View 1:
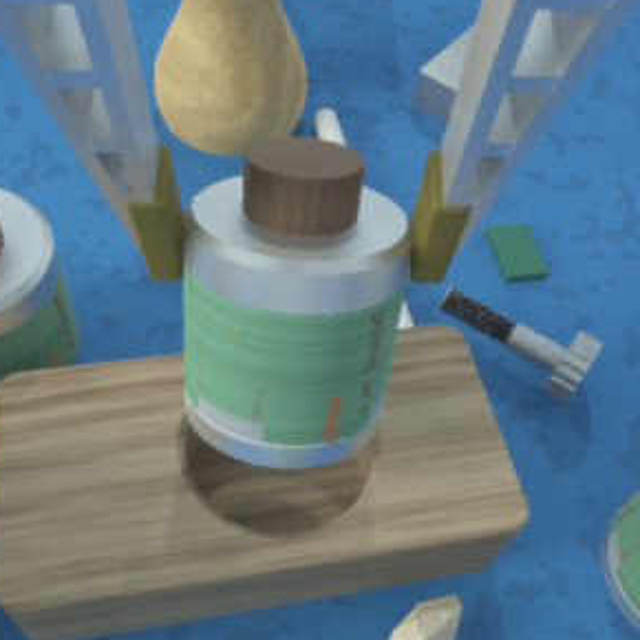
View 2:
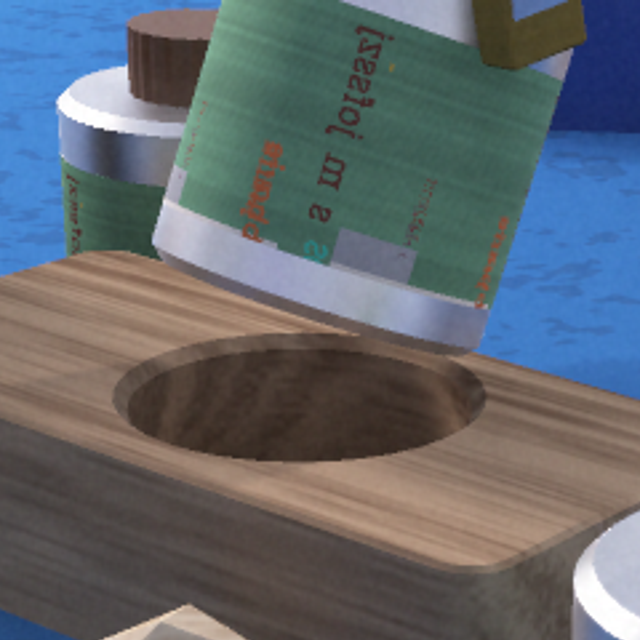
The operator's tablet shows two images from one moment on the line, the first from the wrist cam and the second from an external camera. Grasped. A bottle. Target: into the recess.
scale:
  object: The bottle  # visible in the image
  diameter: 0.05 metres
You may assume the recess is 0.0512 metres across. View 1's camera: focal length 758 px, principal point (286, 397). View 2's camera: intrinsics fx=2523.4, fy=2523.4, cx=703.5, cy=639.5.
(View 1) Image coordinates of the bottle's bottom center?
(283, 408)
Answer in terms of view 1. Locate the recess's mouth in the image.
(280, 441)
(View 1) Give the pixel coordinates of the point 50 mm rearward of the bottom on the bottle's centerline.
(299, 225)
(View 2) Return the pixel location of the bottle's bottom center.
(314, 306)
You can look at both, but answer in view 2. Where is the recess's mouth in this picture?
(301, 393)
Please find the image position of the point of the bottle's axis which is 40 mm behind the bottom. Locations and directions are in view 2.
(394, 43)
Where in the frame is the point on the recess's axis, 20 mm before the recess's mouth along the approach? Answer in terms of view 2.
(299, 264)
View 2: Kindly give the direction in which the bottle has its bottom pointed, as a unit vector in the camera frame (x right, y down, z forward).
[-0.32, 0.93, 0.16]
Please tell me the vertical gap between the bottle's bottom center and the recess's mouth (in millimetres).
13.0 mm
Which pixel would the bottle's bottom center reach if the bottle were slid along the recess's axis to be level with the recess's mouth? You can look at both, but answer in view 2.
(315, 389)
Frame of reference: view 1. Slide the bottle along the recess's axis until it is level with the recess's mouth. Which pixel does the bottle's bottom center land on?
(280, 432)
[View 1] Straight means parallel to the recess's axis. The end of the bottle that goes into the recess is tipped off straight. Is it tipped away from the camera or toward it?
toward
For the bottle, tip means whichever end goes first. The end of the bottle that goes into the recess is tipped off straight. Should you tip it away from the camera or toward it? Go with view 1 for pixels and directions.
away
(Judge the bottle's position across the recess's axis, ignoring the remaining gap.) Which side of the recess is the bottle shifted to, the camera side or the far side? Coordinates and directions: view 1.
The far side, 2.6 mm.
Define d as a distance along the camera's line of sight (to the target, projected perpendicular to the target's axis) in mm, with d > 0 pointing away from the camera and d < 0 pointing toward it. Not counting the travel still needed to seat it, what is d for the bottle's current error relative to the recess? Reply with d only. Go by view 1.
2.6
